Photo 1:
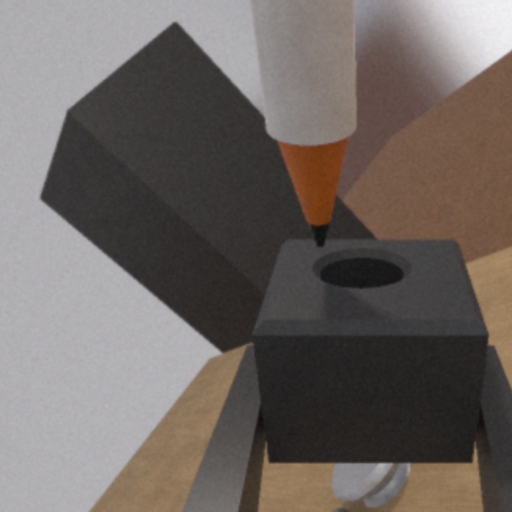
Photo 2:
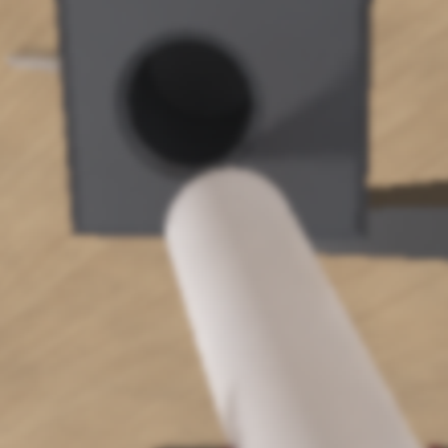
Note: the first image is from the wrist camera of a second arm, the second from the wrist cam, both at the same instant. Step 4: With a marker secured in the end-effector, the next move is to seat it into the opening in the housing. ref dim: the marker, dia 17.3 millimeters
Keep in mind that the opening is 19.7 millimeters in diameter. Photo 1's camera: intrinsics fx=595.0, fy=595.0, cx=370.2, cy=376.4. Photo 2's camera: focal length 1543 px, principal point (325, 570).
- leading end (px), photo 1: (320, 245)
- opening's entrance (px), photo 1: (361, 267)
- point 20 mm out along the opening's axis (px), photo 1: (361, 180)
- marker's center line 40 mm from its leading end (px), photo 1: (306, 49)
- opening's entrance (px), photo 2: (189, 107)
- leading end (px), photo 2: (207, 178)
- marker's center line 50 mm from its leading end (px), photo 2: (254, 289)
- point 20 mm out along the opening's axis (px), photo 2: (178, 140)
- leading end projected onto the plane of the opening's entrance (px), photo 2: (210, 167)
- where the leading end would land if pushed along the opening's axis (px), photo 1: (321, 272)
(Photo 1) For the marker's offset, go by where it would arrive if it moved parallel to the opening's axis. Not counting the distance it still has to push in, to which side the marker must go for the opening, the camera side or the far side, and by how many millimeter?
To the far side, 2 mm.
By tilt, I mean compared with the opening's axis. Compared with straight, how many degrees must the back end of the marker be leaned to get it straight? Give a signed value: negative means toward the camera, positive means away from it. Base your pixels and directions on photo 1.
+11°
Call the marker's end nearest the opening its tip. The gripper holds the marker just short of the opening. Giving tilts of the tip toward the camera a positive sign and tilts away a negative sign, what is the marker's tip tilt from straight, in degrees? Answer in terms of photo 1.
-11°
